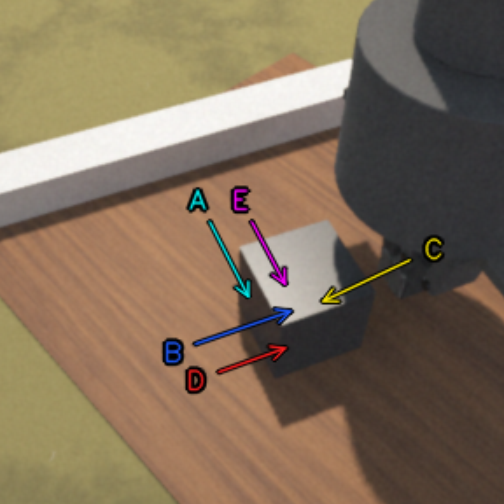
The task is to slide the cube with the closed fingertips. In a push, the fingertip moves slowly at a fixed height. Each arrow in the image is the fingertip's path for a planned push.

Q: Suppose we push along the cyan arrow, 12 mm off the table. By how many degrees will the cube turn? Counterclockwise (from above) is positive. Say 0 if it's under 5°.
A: 42
